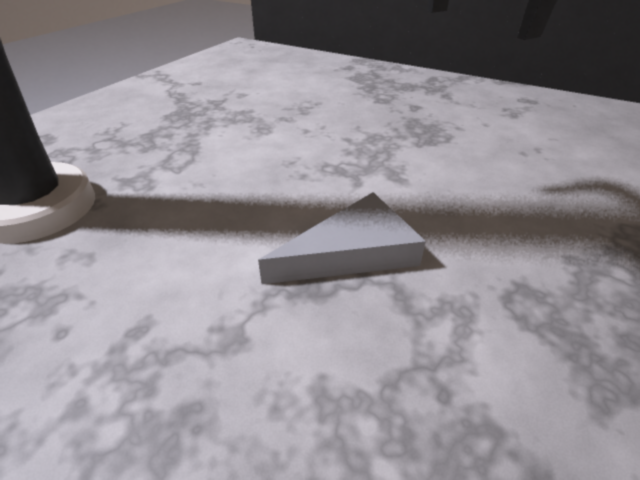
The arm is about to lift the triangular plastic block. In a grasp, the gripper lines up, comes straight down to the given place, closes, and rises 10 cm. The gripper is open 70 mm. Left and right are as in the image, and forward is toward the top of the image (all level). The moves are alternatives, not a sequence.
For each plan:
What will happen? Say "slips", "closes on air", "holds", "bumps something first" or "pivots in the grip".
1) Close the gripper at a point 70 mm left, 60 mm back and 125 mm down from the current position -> holds
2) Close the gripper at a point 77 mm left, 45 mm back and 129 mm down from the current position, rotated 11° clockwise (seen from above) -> holds
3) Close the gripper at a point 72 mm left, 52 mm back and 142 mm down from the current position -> bumps something first
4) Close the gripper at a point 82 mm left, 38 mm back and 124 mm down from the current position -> bumps something first
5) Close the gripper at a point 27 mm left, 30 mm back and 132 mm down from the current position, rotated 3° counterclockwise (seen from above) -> closes on air
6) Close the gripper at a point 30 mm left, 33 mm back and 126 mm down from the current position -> closes on air
